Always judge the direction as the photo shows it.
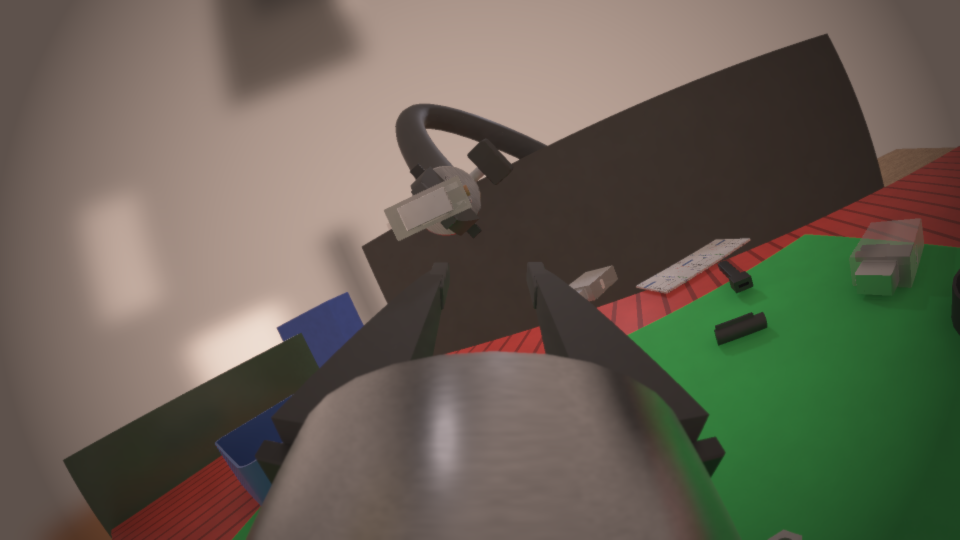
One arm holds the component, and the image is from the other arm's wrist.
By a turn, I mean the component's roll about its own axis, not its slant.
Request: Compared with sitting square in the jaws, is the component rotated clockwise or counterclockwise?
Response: clockwise
